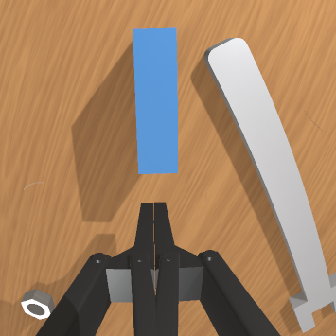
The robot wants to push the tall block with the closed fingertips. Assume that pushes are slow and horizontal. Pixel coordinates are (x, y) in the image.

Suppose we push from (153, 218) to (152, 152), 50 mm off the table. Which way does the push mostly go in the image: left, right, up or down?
up

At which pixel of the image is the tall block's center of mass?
(155, 92)

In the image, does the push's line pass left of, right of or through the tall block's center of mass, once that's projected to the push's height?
Through it

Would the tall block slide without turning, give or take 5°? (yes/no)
yes
